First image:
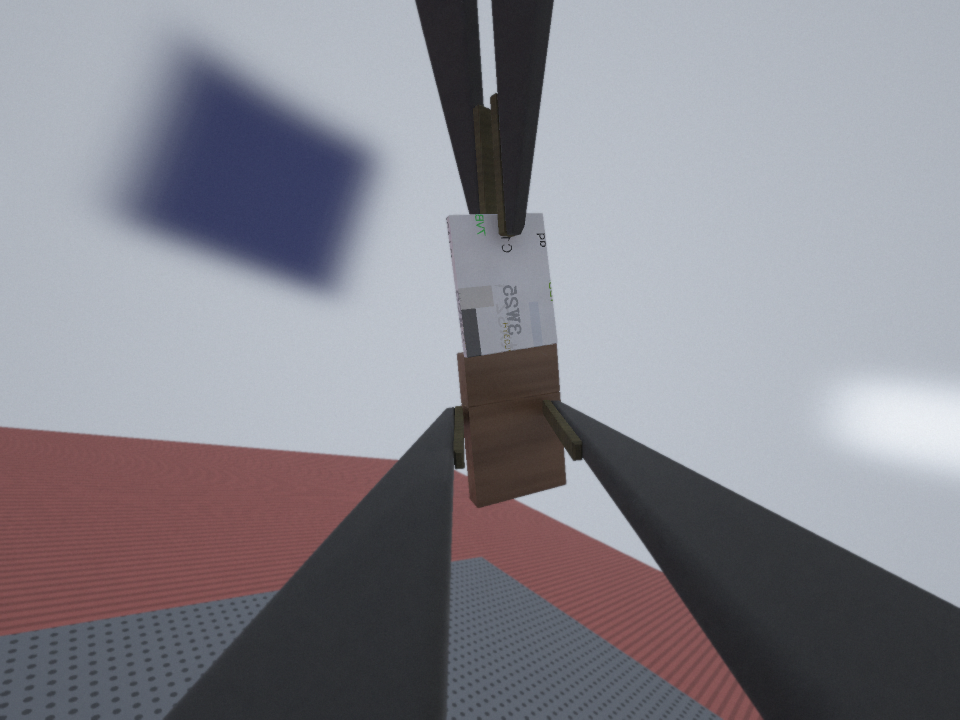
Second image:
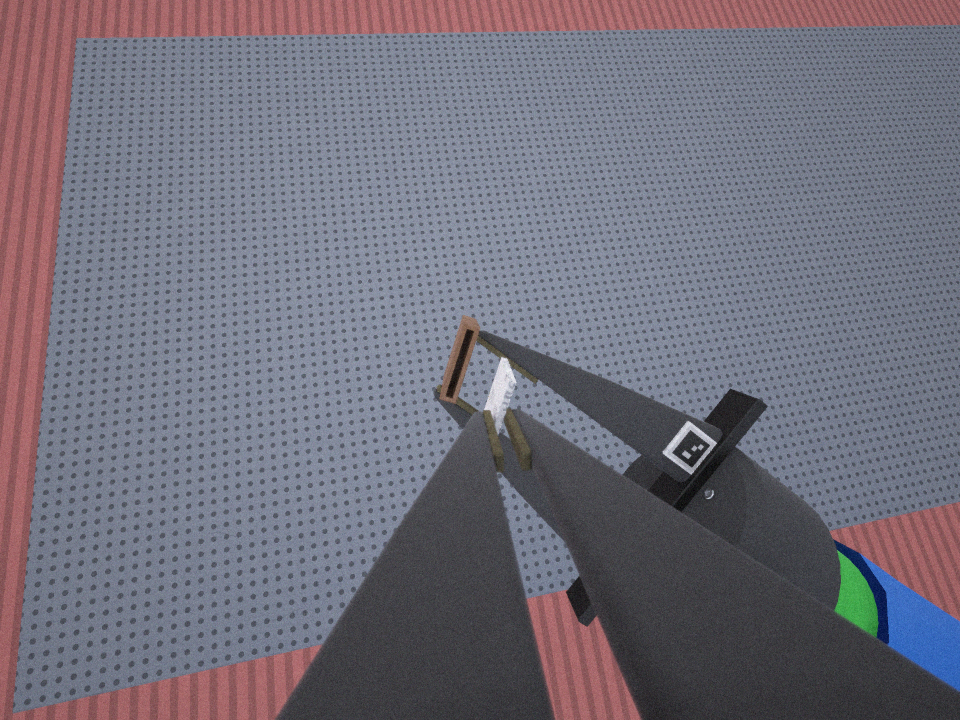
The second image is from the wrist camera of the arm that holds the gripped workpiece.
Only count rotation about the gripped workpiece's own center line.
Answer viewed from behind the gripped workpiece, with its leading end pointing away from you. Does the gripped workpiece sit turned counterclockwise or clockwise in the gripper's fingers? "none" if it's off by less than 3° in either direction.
clockwise

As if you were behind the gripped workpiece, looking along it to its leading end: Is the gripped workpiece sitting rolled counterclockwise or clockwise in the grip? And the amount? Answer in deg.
20° clockwise
